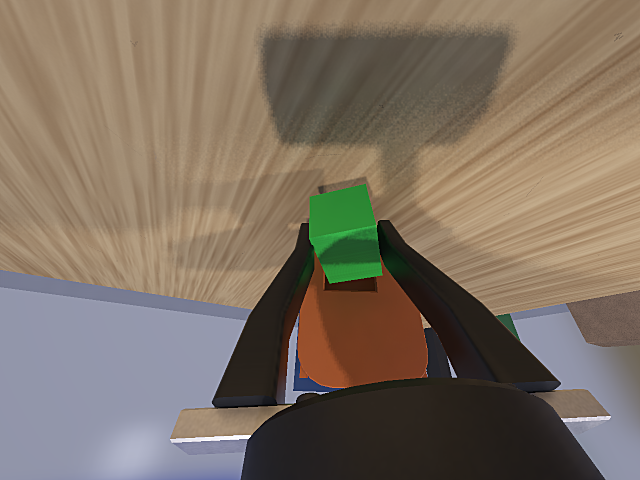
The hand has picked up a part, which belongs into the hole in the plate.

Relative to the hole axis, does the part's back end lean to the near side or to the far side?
Far side
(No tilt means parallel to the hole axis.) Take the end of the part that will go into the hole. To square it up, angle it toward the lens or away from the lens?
Away from the lens
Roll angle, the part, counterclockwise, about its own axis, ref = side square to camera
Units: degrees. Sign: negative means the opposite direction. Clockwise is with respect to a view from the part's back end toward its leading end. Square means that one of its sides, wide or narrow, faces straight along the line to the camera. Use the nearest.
-6
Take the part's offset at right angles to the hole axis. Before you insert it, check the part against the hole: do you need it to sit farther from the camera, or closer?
Closer
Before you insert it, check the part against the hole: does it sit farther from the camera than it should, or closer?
Farther
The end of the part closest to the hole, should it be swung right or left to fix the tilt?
It should be swung left.
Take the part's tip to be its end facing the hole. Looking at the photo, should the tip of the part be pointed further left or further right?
It should be pointed further left.
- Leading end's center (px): [352, 258]
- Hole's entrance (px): [349, 266]
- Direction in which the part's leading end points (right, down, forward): [0.26, 0.64, 0.72]
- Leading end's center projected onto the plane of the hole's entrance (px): [351, 264]
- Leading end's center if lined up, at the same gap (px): [350, 260]
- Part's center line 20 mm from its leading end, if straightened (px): [357, 240]
